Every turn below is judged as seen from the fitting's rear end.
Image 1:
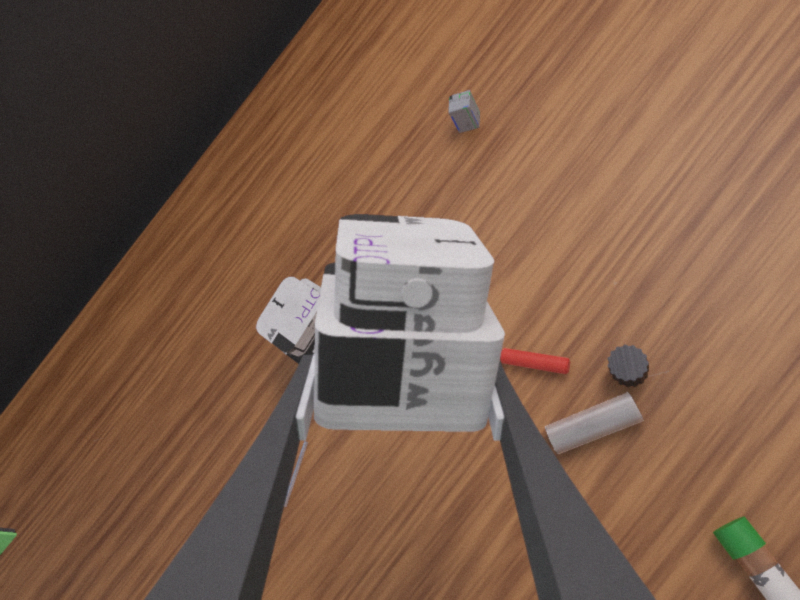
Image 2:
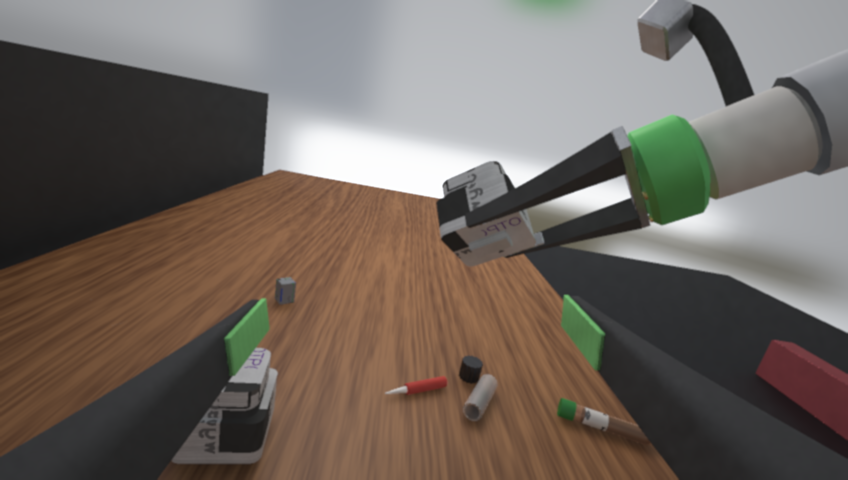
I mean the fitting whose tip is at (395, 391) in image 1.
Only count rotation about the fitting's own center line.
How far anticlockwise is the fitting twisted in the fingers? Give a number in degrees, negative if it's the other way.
5
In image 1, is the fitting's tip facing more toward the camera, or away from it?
Away
